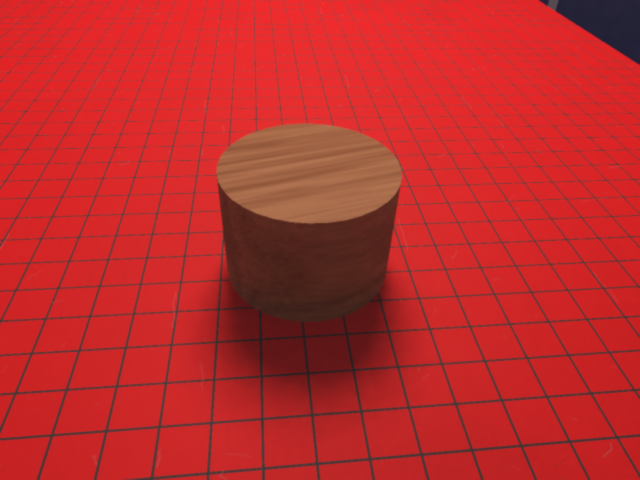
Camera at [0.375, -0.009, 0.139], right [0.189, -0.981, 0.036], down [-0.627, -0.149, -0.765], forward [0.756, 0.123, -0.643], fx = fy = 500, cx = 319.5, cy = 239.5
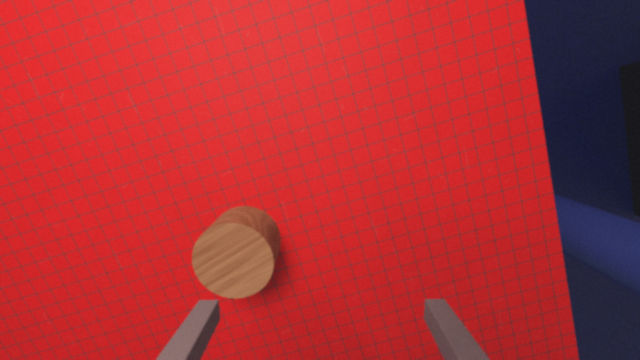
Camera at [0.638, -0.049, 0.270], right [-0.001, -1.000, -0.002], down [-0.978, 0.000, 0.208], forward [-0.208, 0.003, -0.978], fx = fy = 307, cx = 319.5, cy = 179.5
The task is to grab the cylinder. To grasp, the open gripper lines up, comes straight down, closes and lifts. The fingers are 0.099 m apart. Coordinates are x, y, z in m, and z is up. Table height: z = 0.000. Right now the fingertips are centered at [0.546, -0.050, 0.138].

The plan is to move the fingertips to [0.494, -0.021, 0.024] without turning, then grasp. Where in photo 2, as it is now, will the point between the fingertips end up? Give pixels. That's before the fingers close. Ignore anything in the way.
[289, 281]

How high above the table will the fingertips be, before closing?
0.024 m

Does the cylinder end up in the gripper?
No

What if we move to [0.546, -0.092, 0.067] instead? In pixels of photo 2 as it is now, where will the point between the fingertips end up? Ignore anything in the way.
[380, 247]

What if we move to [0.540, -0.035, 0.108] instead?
[295, 286]
